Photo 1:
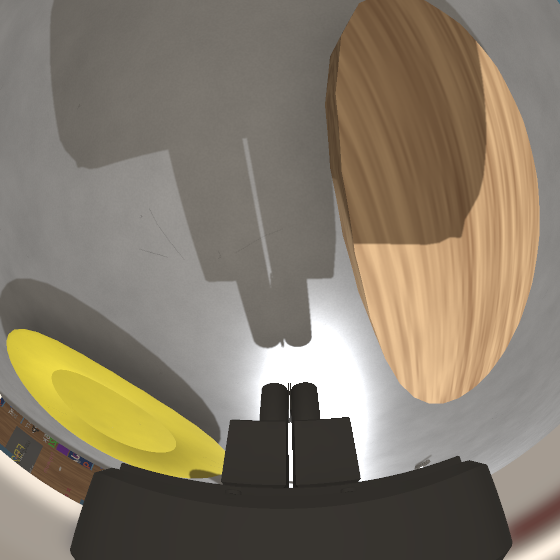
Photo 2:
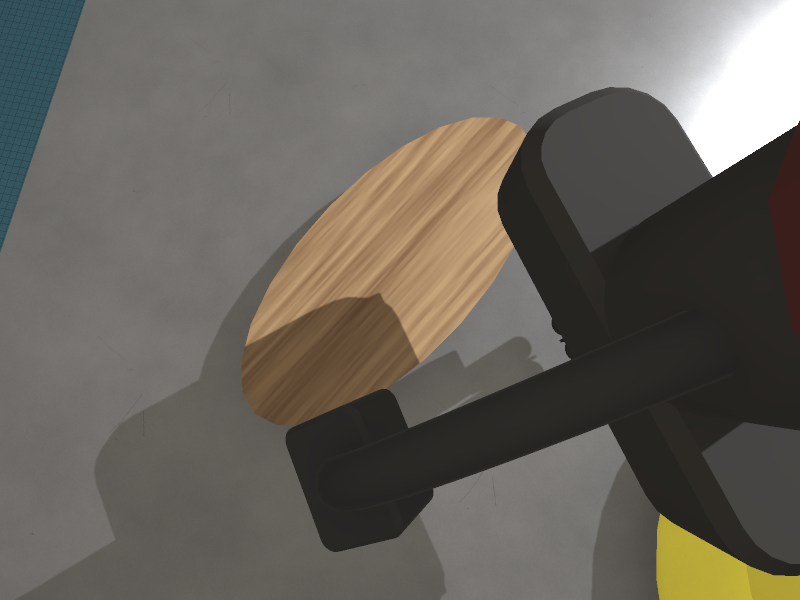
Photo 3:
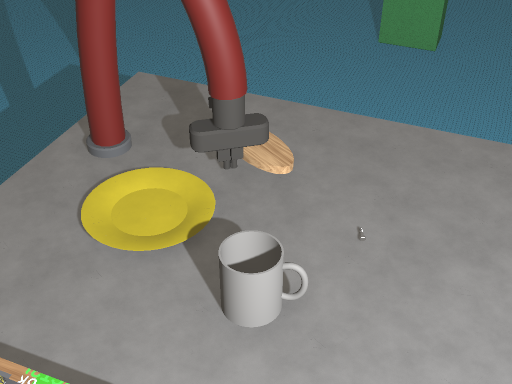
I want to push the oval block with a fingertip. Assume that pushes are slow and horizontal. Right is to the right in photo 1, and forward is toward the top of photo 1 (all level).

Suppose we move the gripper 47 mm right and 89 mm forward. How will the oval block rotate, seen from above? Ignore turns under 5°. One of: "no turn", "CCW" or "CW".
CW

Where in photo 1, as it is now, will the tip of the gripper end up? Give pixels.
(438, 202)

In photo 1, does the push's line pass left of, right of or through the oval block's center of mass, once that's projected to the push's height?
Left of it

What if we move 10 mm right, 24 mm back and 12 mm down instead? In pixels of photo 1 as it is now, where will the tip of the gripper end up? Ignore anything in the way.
(305, 397)
